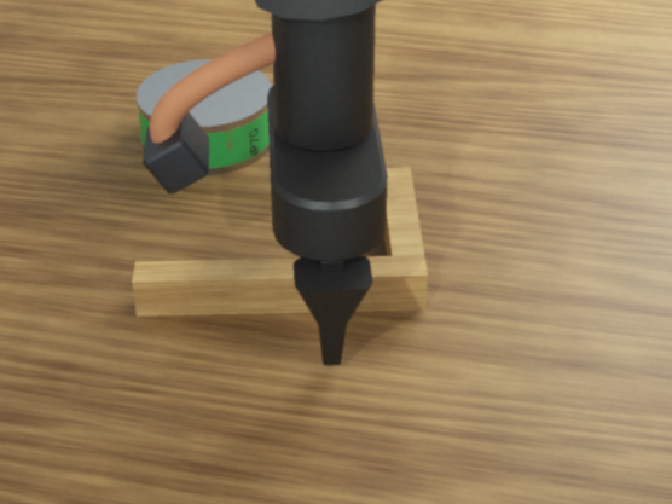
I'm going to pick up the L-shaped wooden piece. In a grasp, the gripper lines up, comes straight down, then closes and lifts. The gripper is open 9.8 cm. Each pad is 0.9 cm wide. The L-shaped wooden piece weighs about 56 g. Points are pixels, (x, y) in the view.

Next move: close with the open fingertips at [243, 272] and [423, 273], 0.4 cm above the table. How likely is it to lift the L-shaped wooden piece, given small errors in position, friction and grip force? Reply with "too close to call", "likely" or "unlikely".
too close to call
